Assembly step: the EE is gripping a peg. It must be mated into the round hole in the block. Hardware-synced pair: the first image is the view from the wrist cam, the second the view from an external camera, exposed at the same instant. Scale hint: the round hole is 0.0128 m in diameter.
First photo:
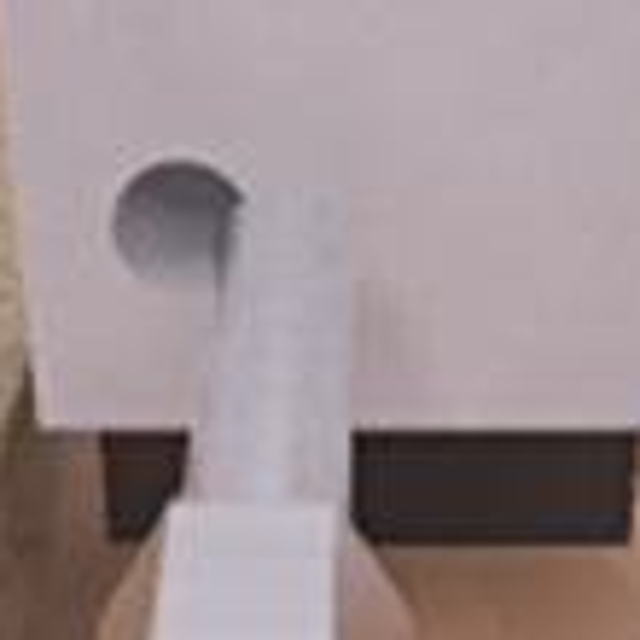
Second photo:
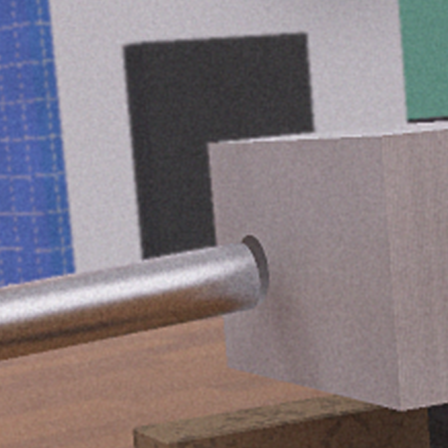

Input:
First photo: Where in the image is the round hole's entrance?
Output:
[183, 230]

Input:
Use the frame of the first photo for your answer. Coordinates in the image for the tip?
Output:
[284, 257]

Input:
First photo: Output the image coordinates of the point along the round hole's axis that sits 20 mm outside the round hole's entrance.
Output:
[165, 327]

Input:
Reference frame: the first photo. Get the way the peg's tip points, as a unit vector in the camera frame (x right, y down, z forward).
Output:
[0.01, -0.67, 0.74]

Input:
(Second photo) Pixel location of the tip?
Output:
[244, 276]

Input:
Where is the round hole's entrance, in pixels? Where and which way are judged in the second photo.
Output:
[252, 269]

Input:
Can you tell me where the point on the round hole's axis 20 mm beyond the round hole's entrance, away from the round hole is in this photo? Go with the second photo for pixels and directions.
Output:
[151, 283]

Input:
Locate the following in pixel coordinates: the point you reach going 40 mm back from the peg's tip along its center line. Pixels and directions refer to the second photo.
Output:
[28, 318]

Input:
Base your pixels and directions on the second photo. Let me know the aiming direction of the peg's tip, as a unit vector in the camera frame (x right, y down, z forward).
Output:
[0.92, -0.19, 0.36]

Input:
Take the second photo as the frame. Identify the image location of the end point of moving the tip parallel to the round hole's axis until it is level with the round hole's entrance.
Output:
[276, 271]

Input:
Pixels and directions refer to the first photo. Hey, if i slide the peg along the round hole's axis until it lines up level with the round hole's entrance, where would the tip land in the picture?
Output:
[287, 228]

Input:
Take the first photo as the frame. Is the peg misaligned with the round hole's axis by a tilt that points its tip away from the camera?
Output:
no

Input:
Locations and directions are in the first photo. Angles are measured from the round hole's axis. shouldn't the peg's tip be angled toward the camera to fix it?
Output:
no

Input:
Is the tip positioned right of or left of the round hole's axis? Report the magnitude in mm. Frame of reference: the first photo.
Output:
right, 9 mm

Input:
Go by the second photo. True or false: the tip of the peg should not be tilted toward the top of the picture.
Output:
True

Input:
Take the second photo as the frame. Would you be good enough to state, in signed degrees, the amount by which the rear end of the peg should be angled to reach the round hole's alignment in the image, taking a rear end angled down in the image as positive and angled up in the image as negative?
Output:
-3°
